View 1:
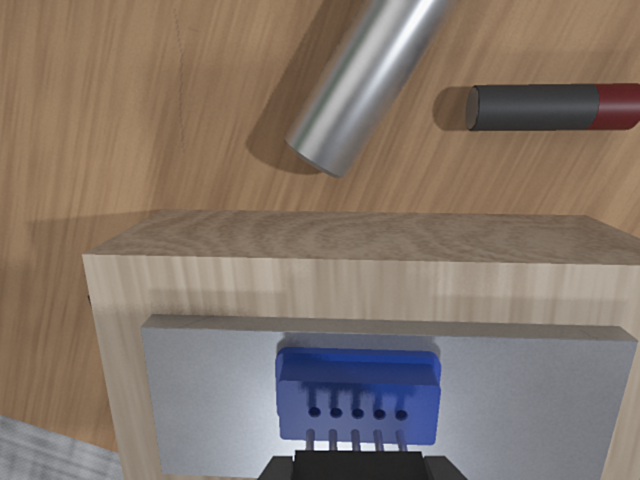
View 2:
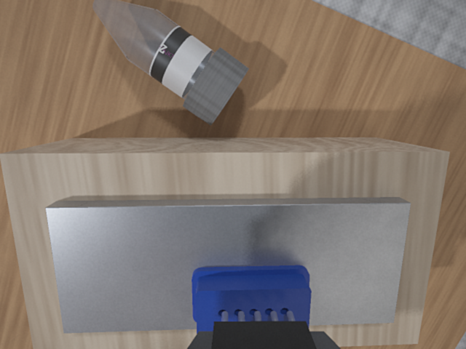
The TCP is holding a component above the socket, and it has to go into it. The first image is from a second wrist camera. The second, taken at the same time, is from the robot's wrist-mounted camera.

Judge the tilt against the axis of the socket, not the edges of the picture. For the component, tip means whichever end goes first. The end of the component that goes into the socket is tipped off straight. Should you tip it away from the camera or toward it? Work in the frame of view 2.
toward
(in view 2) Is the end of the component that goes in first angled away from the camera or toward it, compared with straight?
away
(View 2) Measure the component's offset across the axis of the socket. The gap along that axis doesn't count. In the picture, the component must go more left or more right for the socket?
More left
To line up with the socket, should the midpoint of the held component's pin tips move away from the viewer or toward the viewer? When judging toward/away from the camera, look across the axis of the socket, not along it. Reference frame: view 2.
away
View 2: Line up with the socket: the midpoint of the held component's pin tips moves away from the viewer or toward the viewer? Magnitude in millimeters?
away, 2 mm
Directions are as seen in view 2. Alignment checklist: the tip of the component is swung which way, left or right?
right
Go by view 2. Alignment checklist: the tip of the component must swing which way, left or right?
left
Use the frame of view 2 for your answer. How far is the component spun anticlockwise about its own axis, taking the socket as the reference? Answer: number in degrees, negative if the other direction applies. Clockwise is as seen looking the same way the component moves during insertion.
0
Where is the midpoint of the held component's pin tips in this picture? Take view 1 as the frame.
(355, 432)
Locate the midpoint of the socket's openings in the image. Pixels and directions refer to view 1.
(357, 413)
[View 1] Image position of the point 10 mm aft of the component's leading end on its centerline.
(358, 471)
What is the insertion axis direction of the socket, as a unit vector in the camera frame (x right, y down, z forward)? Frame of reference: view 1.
[0.05, -0.31, 0.95]
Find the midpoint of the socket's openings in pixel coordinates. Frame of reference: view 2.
(253, 312)
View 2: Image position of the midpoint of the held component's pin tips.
(257, 313)
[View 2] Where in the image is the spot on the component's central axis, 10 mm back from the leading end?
(260, 336)
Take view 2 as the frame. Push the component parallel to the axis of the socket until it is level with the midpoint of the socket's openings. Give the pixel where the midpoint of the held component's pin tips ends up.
(256, 306)
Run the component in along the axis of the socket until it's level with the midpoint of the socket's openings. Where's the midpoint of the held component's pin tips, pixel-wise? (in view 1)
(354, 421)
